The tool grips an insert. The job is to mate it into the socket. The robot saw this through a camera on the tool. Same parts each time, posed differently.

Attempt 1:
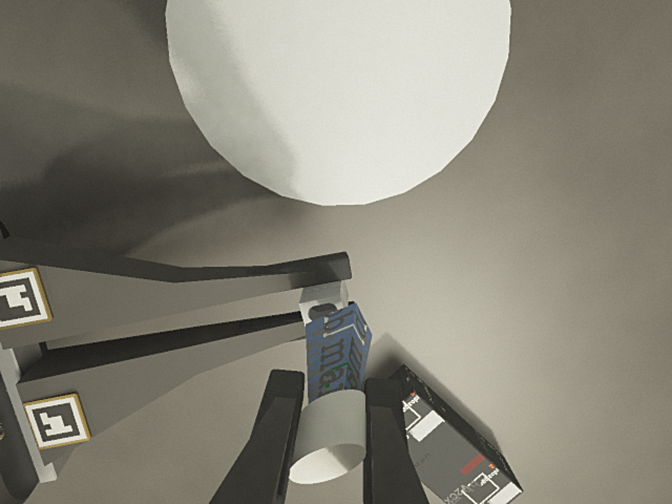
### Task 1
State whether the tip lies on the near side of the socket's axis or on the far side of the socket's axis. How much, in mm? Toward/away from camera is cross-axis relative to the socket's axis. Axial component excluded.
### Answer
Near side, 1.9 mm

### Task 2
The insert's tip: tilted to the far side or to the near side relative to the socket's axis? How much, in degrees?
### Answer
0 deg
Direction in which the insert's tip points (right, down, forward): [0.04, -0.29, 0.96]

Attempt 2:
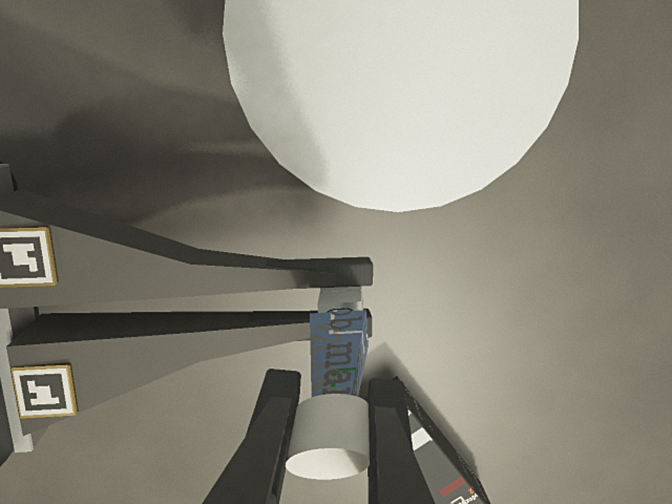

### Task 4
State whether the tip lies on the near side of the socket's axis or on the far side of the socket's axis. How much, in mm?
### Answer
0.0 mm

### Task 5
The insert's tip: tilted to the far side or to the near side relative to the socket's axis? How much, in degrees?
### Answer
0 deg
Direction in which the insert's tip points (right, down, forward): [0.04, -0.29, 0.96]
